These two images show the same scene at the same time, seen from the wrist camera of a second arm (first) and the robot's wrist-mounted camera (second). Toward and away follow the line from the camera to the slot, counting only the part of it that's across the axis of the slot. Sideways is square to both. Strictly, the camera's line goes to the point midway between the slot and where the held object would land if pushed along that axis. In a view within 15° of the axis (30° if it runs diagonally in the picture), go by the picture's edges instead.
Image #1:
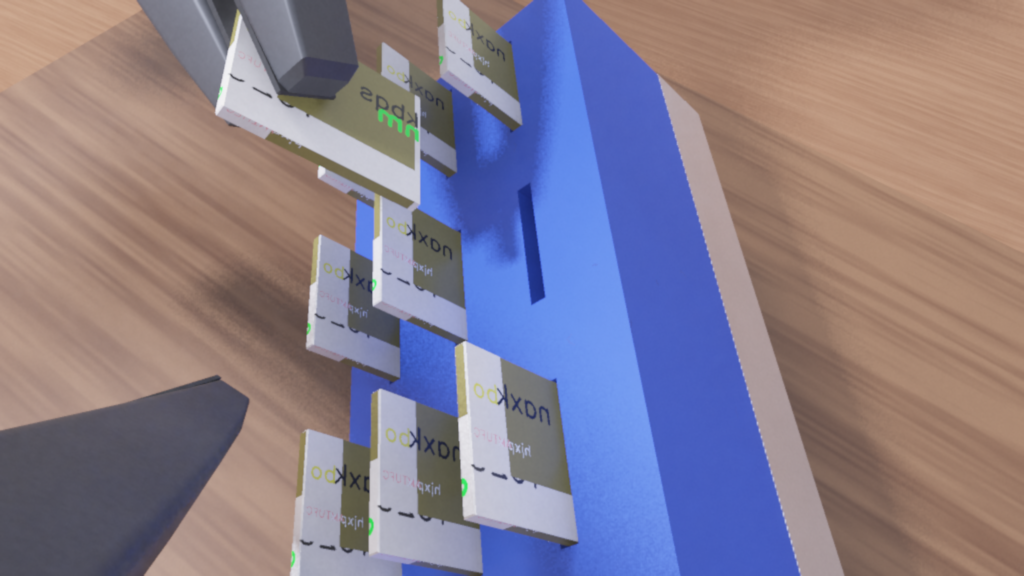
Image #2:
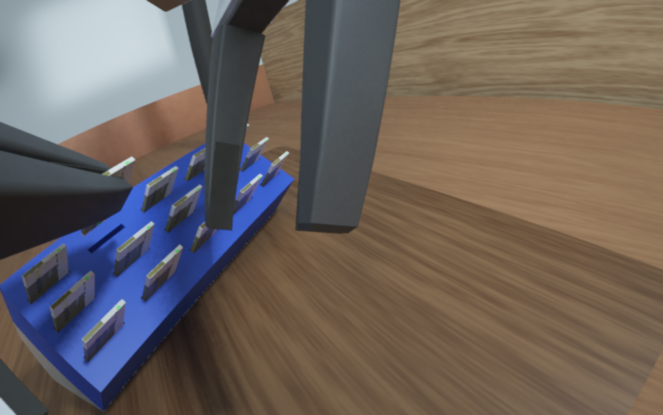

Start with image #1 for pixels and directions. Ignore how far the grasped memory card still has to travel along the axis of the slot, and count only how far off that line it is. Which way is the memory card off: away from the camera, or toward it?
away

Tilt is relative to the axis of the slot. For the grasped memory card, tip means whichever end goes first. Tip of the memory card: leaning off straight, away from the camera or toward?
Toward

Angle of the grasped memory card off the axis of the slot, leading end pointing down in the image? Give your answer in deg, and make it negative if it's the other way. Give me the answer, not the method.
-4

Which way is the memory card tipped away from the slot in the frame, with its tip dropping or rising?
rising
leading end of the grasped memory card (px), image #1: (416, 152)
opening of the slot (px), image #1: (530, 241)
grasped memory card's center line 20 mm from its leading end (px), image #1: (307, 92)
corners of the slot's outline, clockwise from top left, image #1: (517, 190), (530, 182), (545, 297), (531, 305)
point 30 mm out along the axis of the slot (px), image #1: (398, 158)
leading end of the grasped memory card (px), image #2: (101, 220)
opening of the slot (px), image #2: (106, 237)
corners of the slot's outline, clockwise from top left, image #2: (87, 249), (121, 223), (125, 227), (91, 253)
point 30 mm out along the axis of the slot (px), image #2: (111, 195)
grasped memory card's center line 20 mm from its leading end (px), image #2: (107, 191)
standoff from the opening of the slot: 23.0 mm
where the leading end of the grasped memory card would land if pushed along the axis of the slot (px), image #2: (99, 251)
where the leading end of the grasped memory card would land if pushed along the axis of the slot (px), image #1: (511, 213)

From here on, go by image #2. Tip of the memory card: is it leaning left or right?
Left.

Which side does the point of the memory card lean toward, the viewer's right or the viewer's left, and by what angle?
The viewer's left, 3°

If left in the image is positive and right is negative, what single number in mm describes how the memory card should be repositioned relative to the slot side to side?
-3.1 mm

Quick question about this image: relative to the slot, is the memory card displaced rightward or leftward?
It's displaced leftward.
